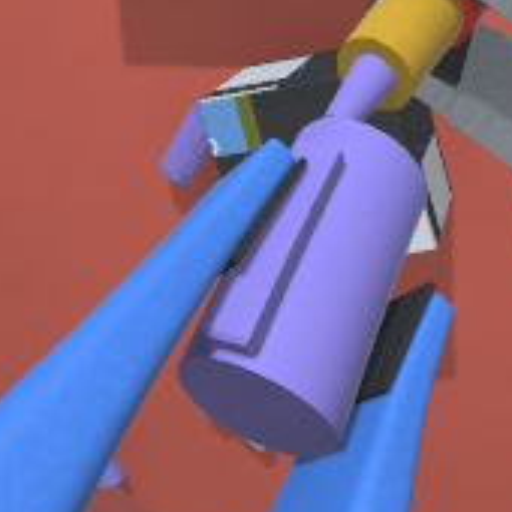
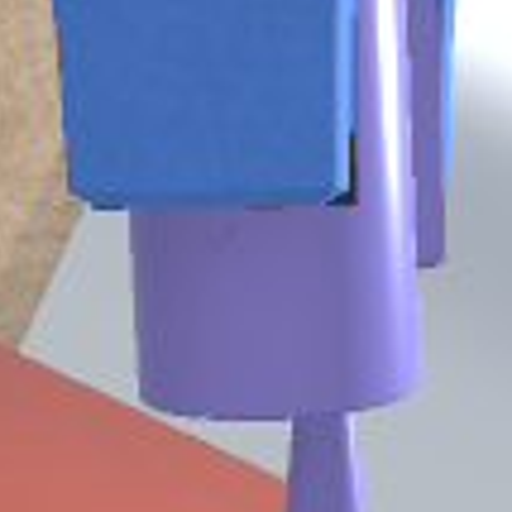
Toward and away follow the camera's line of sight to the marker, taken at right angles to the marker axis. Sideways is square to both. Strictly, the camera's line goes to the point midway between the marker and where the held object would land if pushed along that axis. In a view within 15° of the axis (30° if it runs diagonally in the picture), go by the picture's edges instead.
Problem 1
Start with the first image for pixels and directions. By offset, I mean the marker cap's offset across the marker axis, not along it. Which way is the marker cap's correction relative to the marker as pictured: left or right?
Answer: Left

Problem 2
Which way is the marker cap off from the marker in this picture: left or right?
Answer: right

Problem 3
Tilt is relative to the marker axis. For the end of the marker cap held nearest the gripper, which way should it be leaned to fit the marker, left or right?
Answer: left

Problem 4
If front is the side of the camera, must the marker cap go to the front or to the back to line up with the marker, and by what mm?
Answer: To the front, 2 mm.
